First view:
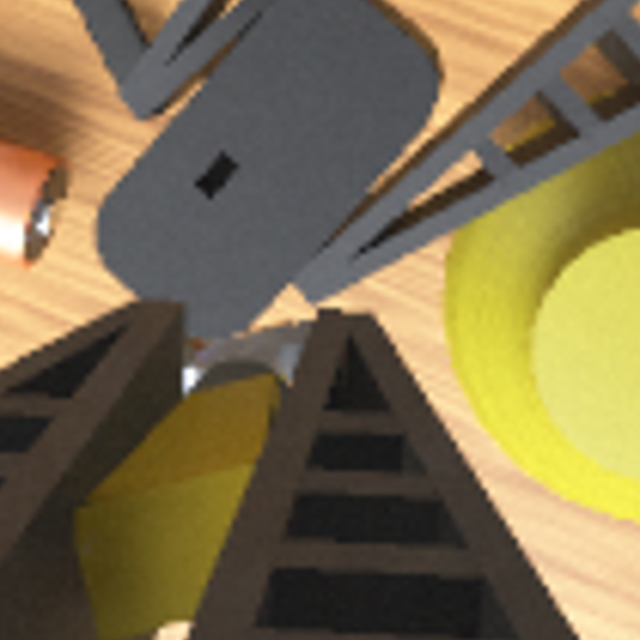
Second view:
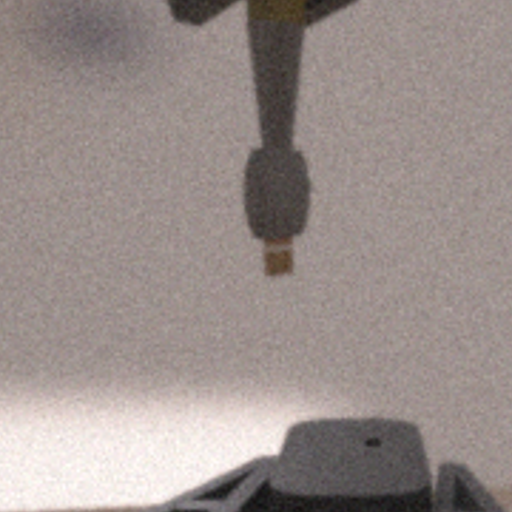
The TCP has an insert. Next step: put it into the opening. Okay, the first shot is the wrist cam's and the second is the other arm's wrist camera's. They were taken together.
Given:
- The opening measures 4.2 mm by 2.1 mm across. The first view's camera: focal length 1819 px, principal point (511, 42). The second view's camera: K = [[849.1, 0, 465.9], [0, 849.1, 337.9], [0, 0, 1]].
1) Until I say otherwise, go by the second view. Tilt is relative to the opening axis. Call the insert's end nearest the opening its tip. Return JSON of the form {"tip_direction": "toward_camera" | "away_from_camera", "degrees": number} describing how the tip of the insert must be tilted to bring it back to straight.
{"tip_direction": "toward_camera", "degrees": 5}
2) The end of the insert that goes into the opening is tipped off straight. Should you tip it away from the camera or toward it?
toward
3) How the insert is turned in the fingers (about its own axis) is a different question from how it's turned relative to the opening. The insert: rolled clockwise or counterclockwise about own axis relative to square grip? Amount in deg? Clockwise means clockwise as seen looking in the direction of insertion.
Can't tell exactly from this view: probably between 11 degrees clockwise and 24 degrees counterclockwise. A closer look or another angle would help.
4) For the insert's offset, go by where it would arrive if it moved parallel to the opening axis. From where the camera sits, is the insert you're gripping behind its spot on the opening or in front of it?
Behind
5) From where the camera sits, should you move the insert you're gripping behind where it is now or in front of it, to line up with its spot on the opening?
In front
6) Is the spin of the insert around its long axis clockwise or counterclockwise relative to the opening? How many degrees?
Can't tell exactly from this view: somewhere between 48 degrees clockwise and 13 degrees clockwise. A closer look or another angle would help.
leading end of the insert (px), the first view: (271, 335)
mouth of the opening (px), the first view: (217, 174)
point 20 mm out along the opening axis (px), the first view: (179, 209)
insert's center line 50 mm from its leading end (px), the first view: (209, 485)
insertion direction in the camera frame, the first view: [-0.01, -0.07, 1.00]
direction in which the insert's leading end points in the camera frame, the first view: [-0.06, 0.00, 1.00]
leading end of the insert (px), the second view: (278, 274)
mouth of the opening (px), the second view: (373, 442)
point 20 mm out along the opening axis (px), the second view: (375, 290)
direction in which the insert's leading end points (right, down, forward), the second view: [-0.04, 0.97, 0.22]
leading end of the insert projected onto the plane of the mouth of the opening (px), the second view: (279, 437)
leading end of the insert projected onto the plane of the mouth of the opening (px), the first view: (299, 282)
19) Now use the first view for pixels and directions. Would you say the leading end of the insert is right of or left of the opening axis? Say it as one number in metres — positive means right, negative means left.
0.008
